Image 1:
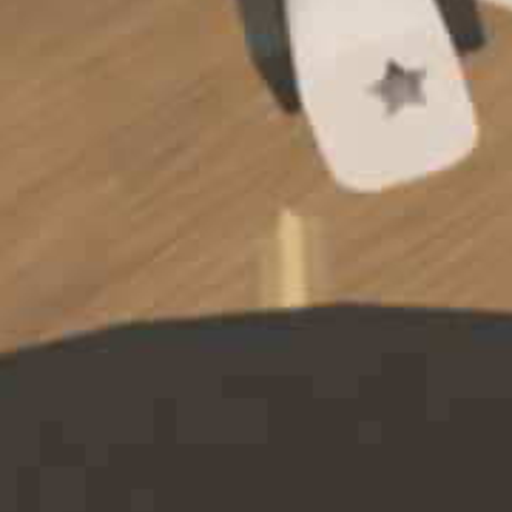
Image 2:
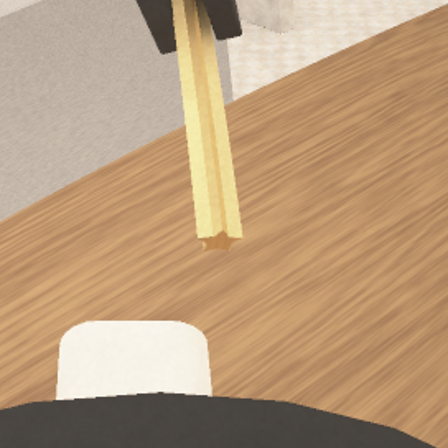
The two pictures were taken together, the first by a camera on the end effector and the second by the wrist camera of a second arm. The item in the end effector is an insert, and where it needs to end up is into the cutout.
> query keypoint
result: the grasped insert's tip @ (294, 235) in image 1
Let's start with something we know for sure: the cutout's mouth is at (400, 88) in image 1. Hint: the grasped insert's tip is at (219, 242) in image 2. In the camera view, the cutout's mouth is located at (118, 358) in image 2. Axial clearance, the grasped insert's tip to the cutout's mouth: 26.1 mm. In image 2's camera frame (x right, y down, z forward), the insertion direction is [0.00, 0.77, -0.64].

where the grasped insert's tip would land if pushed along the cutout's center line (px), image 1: (278, 125)
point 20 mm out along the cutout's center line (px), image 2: (118, 268)
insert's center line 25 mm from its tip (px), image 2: (206, 133)
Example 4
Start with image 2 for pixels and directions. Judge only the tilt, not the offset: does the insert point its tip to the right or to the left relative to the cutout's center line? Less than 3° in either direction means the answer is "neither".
neither
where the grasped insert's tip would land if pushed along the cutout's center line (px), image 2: (234, 355)
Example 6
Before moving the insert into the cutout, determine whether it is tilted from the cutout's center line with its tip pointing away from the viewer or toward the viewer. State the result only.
away
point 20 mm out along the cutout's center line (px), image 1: (424, 167)
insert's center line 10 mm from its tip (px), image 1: (295, 264)
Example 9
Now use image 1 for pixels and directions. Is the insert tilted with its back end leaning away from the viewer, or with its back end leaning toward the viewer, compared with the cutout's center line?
toward
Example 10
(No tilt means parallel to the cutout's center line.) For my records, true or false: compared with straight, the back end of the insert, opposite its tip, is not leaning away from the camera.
True
